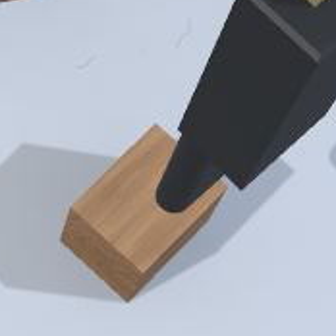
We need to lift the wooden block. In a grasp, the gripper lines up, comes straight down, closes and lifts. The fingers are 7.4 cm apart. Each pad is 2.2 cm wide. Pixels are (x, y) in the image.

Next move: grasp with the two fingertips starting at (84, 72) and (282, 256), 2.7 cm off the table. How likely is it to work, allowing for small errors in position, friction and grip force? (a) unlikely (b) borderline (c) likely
b
